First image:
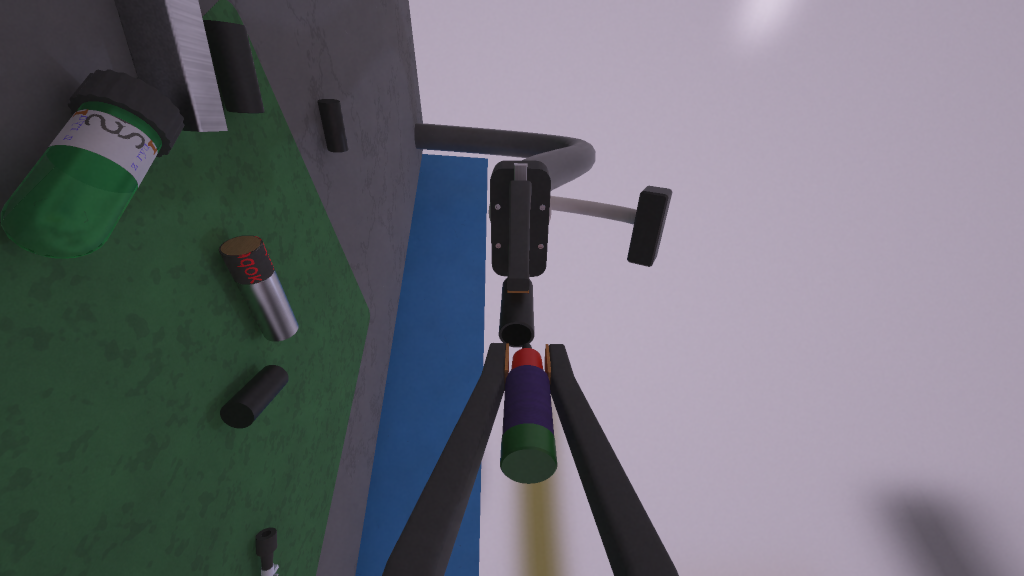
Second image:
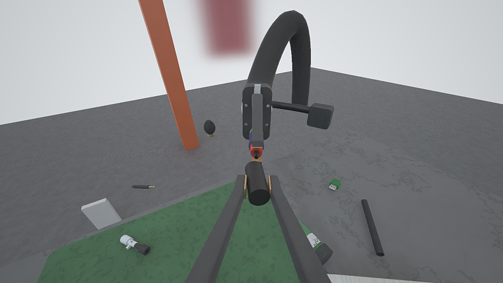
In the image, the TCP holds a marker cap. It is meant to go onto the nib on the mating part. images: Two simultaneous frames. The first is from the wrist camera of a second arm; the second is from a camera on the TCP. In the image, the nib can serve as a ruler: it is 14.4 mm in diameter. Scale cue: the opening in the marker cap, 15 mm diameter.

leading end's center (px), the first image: (516, 335)
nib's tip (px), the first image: (526, 346)
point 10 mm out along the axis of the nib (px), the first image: (526, 334)
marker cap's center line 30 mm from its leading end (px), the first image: (517, 298)
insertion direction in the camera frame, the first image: [-0.02, 0.49, -0.87]
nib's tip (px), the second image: (256, 157)
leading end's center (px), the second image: (253, 168)
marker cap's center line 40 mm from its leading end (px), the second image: (259, 196)
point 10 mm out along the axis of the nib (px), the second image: (256, 162)
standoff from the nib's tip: 12.6 mm
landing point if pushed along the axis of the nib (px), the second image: (253, 161)
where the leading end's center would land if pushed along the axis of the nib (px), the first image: (516, 351)
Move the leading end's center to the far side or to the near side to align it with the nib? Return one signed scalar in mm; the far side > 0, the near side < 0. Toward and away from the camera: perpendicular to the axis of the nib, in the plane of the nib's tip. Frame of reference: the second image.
-4.9
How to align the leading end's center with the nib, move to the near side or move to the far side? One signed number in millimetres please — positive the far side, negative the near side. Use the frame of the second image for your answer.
-4.9
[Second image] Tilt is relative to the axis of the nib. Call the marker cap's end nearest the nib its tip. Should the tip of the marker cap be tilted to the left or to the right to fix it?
The tip should be tilted to the right.
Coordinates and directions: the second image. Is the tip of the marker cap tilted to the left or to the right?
The tip is tilted to the left.
